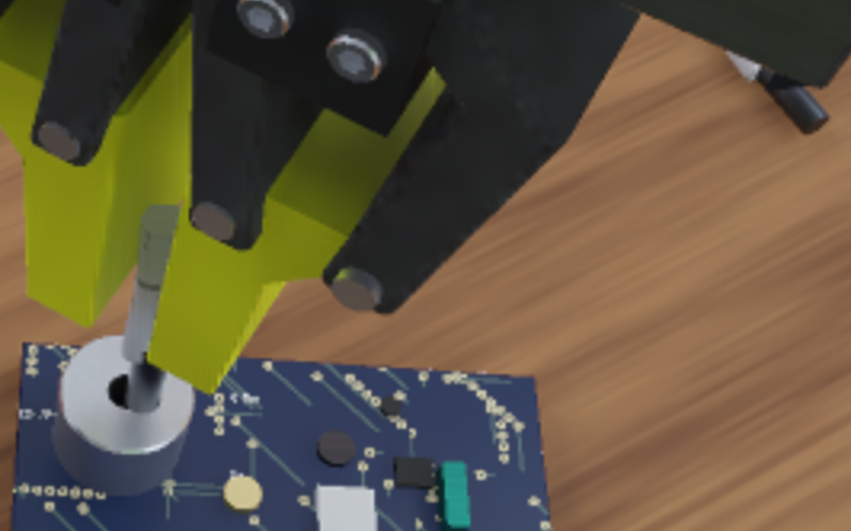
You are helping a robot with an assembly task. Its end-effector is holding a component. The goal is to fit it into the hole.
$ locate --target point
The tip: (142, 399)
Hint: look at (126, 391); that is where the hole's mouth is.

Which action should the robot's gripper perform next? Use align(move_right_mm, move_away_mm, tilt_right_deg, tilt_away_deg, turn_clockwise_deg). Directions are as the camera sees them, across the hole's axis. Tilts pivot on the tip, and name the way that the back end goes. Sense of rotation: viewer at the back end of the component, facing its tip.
align(-2.4, 3.1, 1, 0, 0)
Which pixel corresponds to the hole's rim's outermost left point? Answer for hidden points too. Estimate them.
(107, 387)
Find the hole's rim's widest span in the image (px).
39
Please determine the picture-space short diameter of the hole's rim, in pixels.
34
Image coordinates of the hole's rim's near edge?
(123, 408)
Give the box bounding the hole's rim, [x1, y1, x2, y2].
[107, 374, 146, 409]
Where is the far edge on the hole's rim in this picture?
(130, 374)
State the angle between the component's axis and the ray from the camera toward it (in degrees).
29
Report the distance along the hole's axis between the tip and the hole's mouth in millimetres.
4.2 mm
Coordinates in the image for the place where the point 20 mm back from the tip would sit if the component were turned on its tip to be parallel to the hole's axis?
(159, 326)
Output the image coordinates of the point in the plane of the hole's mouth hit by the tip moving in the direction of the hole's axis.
(139, 413)
